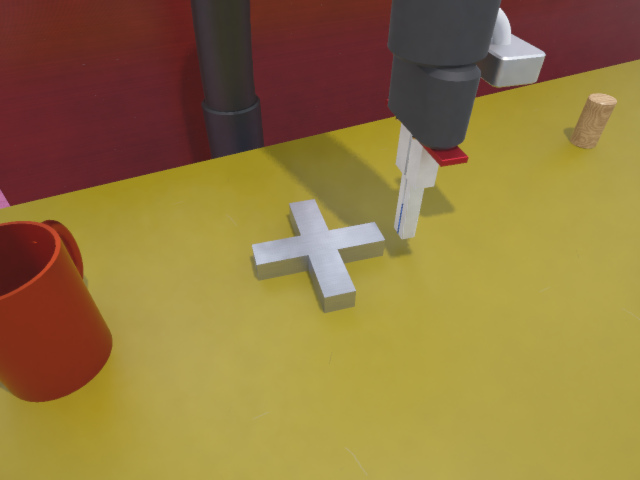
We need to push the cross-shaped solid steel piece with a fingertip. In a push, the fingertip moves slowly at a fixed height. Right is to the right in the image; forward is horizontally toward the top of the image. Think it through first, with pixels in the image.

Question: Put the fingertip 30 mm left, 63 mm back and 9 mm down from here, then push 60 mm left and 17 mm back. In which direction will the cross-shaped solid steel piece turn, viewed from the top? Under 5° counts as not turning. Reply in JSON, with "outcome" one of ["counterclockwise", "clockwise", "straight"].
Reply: Center of mass: (318, 250)
Path: (380, 284) to (316, 297)
Looking along the push, its line passes 56 mm left of the center of mass.
Pushing on the left turns it clockwise.
Answer: {"outcome": "clockwise"}
